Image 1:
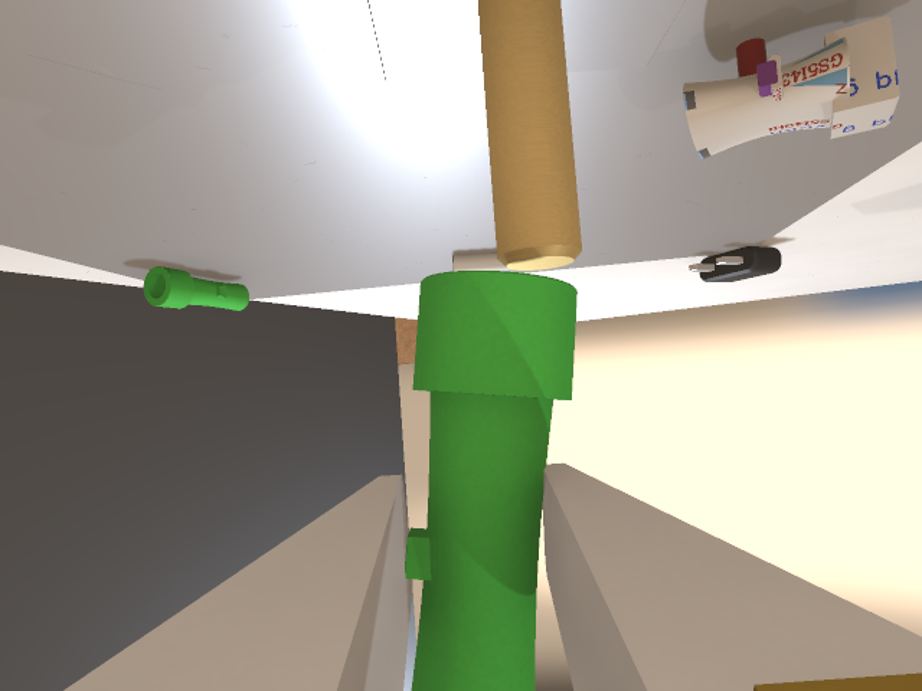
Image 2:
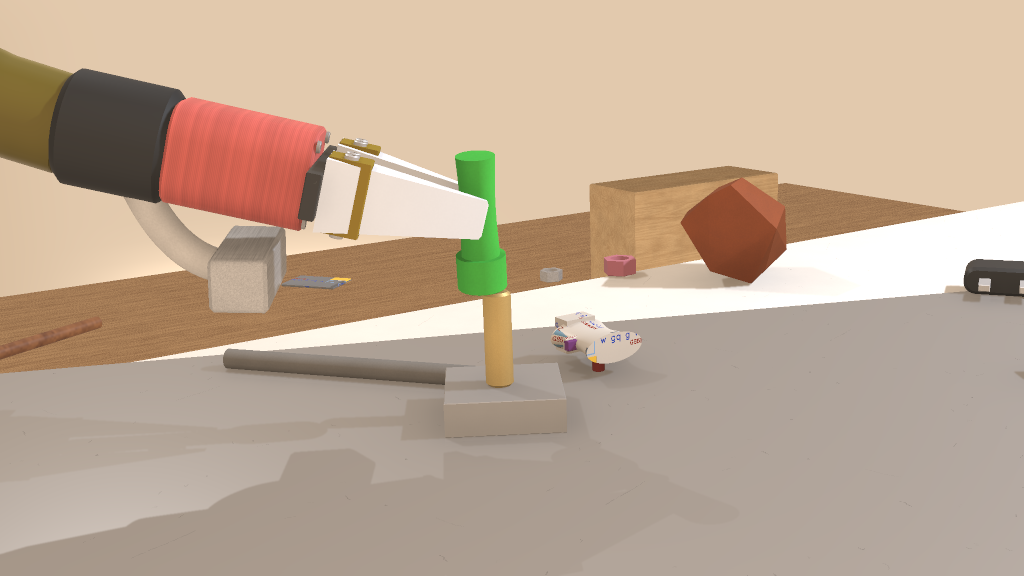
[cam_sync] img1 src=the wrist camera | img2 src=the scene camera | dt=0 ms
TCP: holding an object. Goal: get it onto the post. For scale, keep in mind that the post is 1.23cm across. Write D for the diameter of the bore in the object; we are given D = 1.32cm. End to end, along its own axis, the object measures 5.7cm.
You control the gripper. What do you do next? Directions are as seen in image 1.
Swing the object's back end 8° right, pivoting on its leading end. Shift the object 6.0 mm right and 6.6 mm away from the camera. Then slide it straight on.
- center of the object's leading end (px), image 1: [498, 286]
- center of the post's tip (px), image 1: [540, 263]
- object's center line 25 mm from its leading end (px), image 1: [486, 474]
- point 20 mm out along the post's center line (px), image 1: [551, 401]
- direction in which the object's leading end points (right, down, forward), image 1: [0.07, -0.99, 0.08]
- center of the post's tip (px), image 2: [496, 291]
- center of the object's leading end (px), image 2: [482, 286]
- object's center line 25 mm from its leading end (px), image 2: [479, 230]
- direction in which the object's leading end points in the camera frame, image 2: [0.05, 0.93, 0.37]
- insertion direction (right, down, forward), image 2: [0.03, 0.97, 0.24]
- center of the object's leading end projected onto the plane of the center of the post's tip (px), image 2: [483, 295]
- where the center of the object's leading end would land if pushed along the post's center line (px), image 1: [496, 258]
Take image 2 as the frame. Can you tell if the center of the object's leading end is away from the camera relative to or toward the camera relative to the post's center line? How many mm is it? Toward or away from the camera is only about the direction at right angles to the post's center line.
6.8 mm toward
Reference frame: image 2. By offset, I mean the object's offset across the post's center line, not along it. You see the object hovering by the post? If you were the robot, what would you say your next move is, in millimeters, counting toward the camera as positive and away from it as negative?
-6.8 mm
